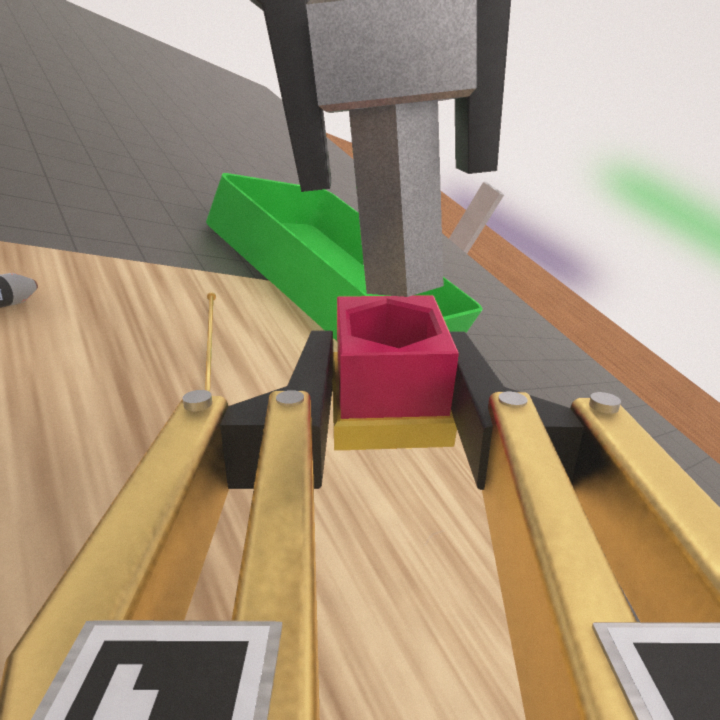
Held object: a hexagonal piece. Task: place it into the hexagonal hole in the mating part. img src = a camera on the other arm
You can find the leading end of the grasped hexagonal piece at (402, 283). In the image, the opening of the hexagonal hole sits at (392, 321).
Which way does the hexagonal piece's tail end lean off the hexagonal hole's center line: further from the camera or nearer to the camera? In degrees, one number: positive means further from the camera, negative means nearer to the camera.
6.1
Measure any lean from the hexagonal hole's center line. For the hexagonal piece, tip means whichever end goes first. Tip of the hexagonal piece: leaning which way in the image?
Right
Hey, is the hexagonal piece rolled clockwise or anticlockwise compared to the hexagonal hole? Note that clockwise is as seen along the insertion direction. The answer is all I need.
clockwise
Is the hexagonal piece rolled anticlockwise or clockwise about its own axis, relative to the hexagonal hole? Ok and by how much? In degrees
2.1 deg clockwise
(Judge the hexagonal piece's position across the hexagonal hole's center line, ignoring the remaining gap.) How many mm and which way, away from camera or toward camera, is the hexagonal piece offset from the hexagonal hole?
1.9 mm away from the camera.
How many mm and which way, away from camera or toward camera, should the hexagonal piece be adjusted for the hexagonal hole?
1.9 mm toward the camera.
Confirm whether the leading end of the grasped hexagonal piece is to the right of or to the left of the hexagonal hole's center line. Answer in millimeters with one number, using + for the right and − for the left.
1.7
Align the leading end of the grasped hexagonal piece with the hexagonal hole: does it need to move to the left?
yes
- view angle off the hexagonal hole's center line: 62.1 deg
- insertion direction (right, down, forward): [-0.02, 0.84, 0.54]
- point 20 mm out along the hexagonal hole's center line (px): (397, 229)
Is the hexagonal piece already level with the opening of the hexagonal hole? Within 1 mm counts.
no
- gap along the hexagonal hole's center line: 8.0 mm
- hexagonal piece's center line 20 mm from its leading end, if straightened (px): (409, 185)
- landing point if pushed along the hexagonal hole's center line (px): (400, 317)
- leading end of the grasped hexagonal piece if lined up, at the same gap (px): (394, 286)
